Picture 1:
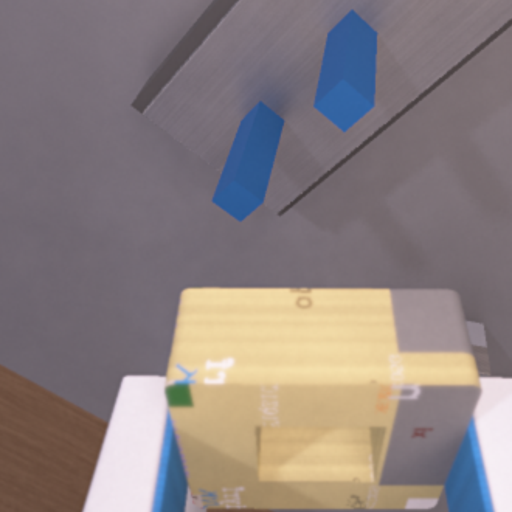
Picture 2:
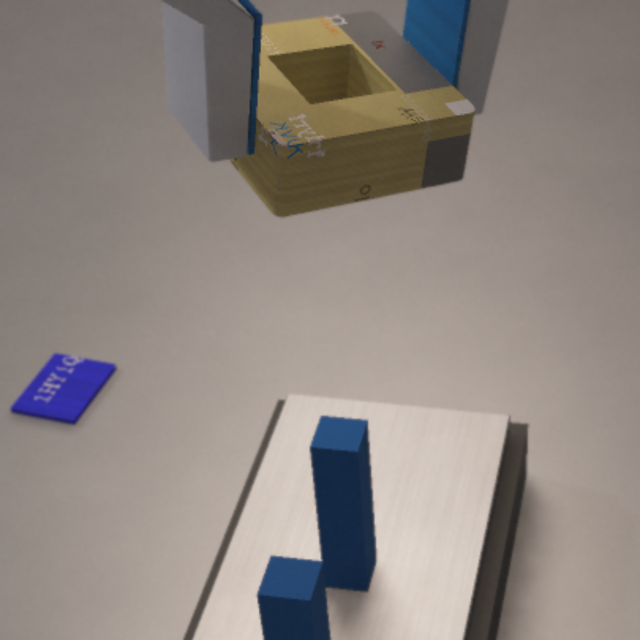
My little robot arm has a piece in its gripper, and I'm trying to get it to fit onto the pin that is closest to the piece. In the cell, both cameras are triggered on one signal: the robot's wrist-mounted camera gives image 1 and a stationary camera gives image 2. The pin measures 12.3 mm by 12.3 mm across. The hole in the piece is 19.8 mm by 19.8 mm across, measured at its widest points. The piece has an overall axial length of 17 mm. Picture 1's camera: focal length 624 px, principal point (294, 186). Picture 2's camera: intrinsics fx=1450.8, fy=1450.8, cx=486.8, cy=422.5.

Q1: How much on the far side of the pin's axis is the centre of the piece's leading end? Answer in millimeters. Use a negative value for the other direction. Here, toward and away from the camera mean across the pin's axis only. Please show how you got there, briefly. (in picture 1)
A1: Picture 1: leading end at (316, 364), pin at (343, 106)
Picture 2: leading end at (325, 143), pin at (339, 433)
Let g be the gap along the axis, d the offset away from picture 1's camera, and s the offset to the right in picture 1
s ≈ 0.5 mm
In picture 1 it looks 46.4 mm out along the axis: 0.5 g + 0.87 d = 46.4
In picture 2 it looks 61.5 mm out along the axis: 0.75 g - 0.61 d + 0.25 s = 61.5
Solving: g = 85.3 mm, d = 4.3 mm
Answer: 4.3
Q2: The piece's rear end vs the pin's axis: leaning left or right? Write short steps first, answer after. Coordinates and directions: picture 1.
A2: Leading end at (316, 364)
10 mm back along its center line: (317, 416)
If it were straight, that would be at (310, 413)
The difference has a component of 7.4 px right
At about 5.96 px/mm, that's 7.4 / 5.96 = 1.2 mm
Its rear end leans asin(1.2 / 10) = 7° that way, so its leading end points left
Answer: Right
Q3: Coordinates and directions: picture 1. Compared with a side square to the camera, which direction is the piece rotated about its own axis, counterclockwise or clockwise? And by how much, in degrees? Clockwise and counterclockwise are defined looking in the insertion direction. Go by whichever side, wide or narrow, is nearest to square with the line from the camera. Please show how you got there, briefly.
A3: Across its leading end, its midline runs from (193, 363) to (438, 364)
Square to the camera, that would run from (194, 366) to (439, 361)
So it's rolled about 3° clockwise
Answer: Clockwise, 3 degrees
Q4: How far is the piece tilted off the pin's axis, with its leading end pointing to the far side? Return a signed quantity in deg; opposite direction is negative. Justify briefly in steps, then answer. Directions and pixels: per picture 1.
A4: If it were straight, the piece would be seen about 53° from end-on
It's seen about 59° from end-on
Its rear end leans 59 - 53 = 6° to the far side, so its leading end points to the near side
Answer: -6
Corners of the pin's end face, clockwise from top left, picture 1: (313, 106), (343, 79), (374, 106), (344, 132)
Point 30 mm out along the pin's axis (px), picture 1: (336, 167)
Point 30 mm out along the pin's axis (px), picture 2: (331, 338)
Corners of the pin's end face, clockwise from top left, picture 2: (320, 415), (367, 419), (357, 451), (309, 446)
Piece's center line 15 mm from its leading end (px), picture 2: (331, 80)
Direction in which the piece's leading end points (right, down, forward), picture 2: [-0.16, 0.74, 0.66]
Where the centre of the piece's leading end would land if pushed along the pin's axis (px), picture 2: (348, 443)
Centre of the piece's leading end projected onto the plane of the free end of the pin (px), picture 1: (343, 120)
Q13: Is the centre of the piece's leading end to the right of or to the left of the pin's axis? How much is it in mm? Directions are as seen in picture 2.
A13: Right, 2.2 mm
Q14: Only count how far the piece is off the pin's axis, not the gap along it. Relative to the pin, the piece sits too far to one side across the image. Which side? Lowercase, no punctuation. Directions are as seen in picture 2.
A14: right
